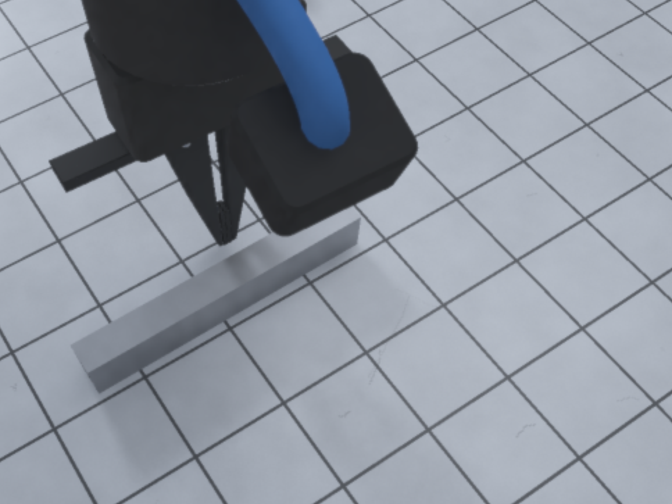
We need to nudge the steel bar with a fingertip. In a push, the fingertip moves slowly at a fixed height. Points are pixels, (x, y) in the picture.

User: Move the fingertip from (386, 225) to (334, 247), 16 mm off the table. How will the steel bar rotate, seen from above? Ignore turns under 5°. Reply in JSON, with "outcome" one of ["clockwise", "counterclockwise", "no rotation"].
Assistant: {"outcome": "no rotation"}
